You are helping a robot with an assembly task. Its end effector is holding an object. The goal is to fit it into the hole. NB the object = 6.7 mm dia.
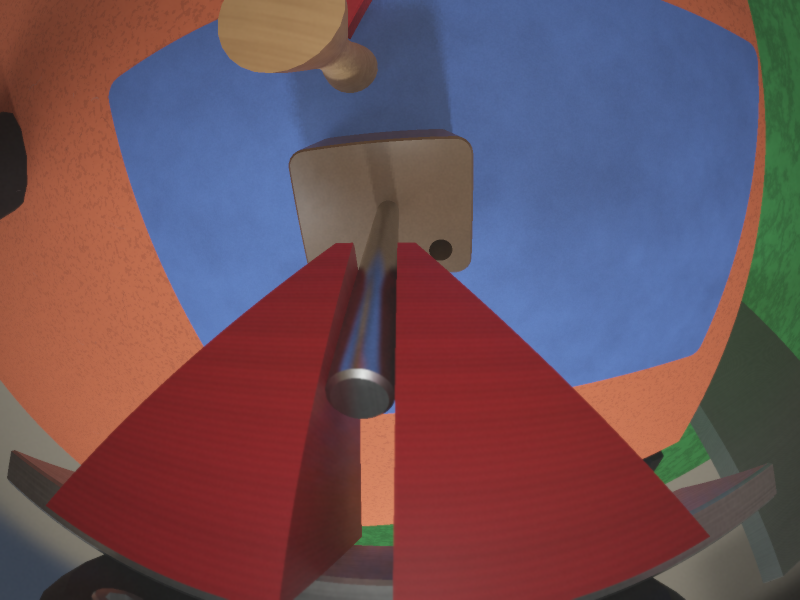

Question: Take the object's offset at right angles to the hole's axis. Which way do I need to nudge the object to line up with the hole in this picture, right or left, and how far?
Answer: Right, 14.8 mm

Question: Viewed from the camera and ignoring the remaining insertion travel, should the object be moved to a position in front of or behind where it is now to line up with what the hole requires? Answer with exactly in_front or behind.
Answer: behind

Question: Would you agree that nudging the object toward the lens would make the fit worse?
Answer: Yes

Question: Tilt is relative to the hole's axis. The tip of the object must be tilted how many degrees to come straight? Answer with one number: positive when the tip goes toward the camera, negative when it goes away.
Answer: +5°

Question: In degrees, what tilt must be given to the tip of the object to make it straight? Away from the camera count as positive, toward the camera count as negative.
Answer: -5°
